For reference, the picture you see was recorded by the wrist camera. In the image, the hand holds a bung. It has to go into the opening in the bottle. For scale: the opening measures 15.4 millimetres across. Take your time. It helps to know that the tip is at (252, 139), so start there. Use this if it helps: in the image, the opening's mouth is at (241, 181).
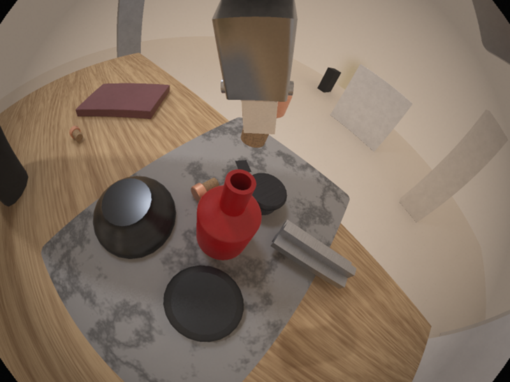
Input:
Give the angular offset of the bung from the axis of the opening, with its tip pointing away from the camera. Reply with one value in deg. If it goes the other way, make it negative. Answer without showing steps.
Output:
-3

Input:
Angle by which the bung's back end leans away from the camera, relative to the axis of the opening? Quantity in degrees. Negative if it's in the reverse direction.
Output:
3

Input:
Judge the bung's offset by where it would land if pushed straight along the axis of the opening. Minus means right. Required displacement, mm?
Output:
-2 mm

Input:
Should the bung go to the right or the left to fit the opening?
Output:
It should go to the right.

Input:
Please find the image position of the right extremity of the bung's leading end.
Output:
(264, 143)

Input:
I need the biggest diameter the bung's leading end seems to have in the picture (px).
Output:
25

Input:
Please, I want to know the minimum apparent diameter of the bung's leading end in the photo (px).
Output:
14

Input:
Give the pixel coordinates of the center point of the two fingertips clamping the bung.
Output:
(261, 114)

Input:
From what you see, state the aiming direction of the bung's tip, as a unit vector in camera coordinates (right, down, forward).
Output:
[-0.28, 0.61, 0.75]

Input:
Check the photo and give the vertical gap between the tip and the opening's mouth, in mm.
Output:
38

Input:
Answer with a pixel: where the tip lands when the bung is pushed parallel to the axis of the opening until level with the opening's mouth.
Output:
(238, 180)

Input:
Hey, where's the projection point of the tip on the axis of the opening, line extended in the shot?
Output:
(256, 140)
